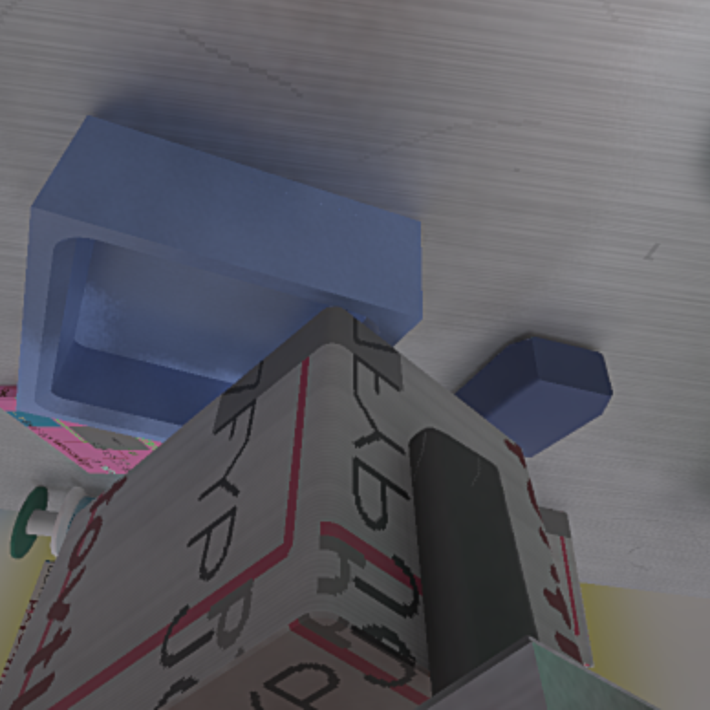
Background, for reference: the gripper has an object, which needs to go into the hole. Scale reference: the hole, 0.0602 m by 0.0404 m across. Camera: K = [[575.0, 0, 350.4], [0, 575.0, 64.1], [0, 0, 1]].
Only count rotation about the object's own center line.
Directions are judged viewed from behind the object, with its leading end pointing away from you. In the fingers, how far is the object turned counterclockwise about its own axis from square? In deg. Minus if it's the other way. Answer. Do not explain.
-5
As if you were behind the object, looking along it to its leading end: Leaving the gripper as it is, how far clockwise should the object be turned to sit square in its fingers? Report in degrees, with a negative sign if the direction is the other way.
-5
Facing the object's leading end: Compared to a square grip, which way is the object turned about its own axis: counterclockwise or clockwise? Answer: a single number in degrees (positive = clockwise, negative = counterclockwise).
-5
